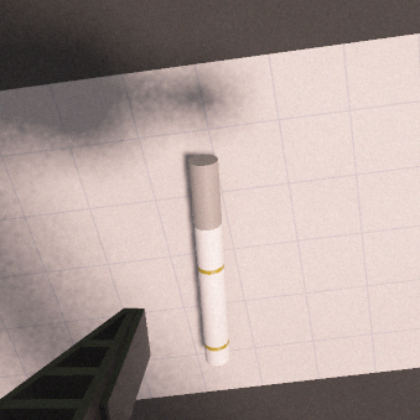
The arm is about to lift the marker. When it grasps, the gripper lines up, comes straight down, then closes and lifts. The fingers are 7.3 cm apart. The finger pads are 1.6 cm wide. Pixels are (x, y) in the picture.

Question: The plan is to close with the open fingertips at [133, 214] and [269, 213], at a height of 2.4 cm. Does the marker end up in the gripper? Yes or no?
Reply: No
